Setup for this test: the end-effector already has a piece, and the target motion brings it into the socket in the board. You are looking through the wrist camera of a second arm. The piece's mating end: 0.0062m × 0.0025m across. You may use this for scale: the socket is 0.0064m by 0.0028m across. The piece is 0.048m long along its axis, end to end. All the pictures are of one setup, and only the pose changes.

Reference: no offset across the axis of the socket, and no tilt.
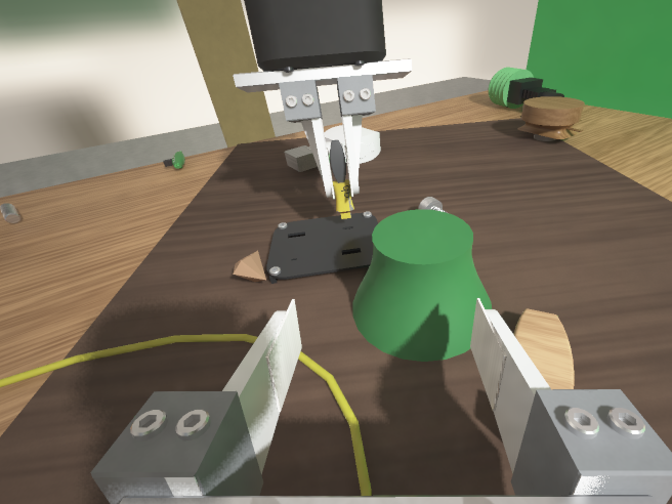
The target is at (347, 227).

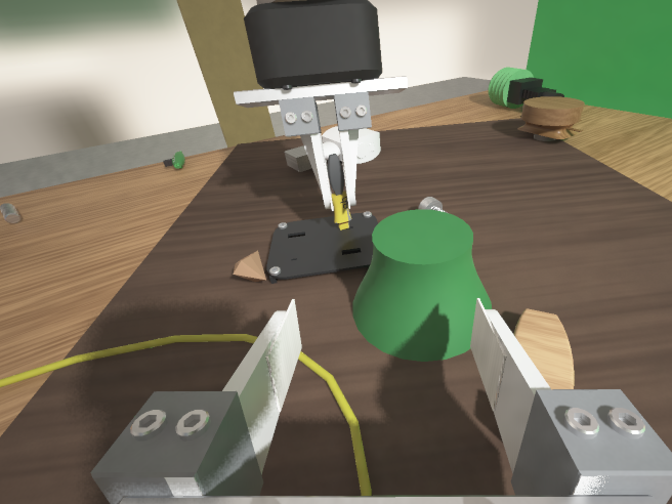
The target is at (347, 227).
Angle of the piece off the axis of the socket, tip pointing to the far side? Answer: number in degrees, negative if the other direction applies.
0
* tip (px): (344, 228)

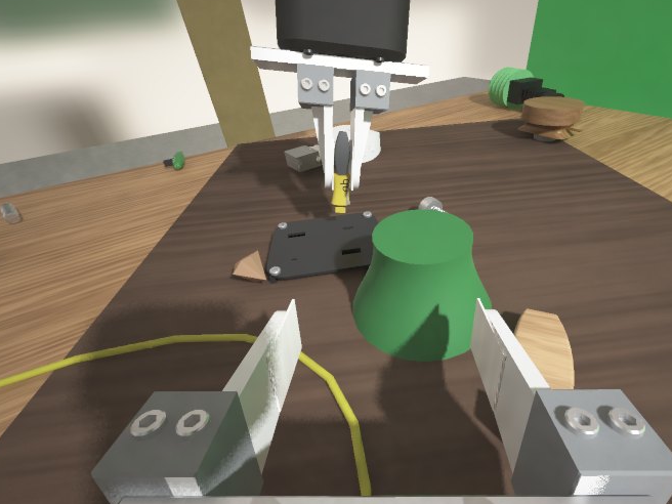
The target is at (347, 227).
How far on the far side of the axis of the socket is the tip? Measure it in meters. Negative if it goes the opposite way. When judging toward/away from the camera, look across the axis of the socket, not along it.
-0.0001
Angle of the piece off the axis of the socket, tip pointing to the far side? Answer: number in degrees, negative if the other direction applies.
-1
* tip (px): (340, 211)

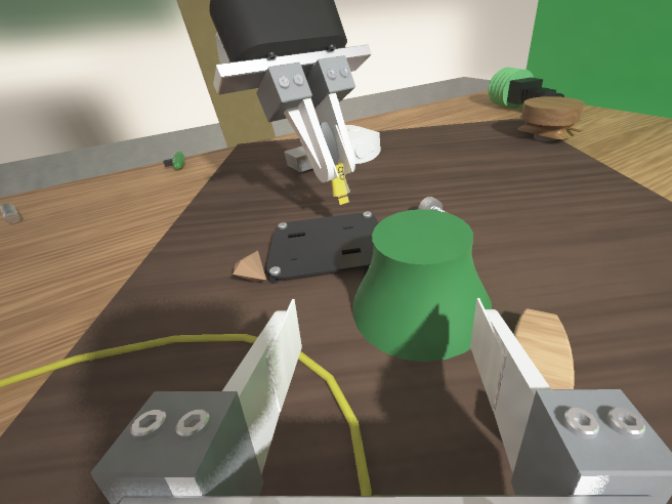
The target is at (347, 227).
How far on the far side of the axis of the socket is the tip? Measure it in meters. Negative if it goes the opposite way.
0.0050
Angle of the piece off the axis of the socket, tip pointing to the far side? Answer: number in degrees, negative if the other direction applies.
-10
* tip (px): (344, 203)

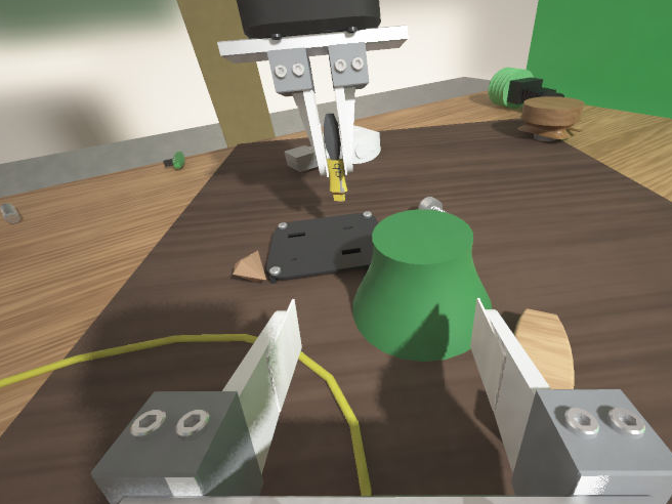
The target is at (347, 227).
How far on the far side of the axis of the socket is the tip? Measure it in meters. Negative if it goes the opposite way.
-0.0020
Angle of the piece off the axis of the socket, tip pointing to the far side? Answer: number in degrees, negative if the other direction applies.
-9
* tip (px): (339, 200)

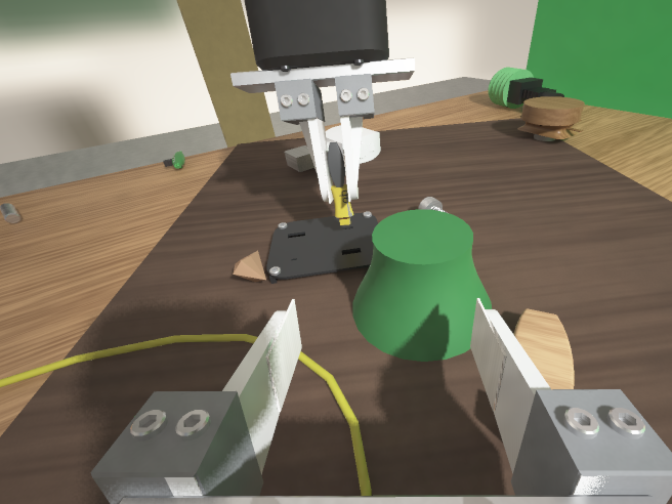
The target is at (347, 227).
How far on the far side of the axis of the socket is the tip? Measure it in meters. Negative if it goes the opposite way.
-0.0100
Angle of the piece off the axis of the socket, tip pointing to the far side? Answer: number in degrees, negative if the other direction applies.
-3
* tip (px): (345, 223)

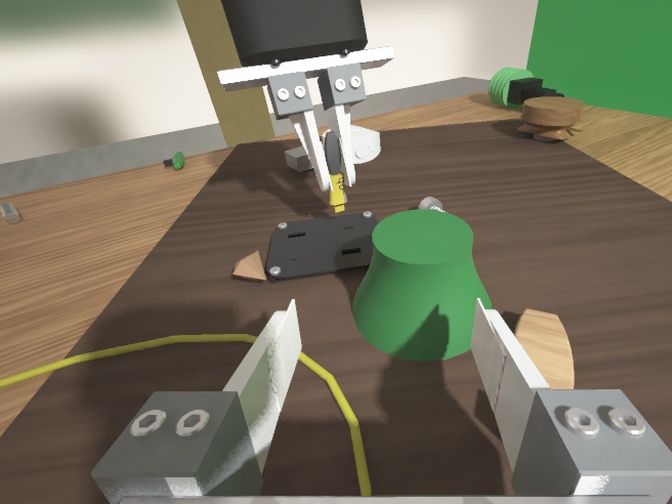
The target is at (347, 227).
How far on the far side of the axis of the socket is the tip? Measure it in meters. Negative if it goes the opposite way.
0.0027
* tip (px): (339, 210)

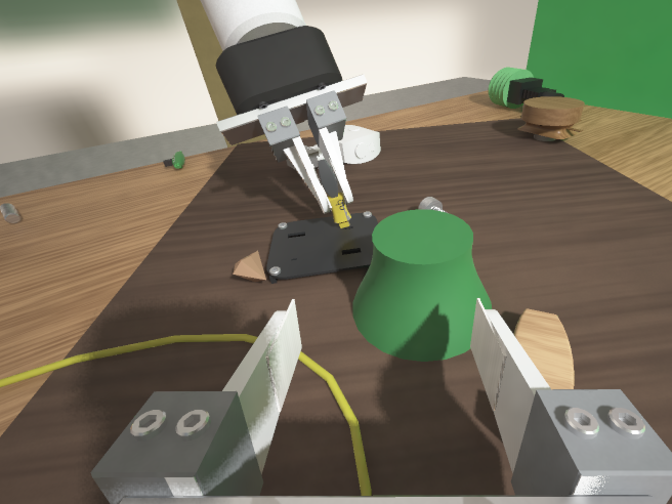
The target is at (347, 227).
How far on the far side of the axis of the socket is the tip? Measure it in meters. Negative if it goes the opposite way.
0.0014
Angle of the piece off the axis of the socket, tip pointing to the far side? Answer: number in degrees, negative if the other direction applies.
9
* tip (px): (345, 226)
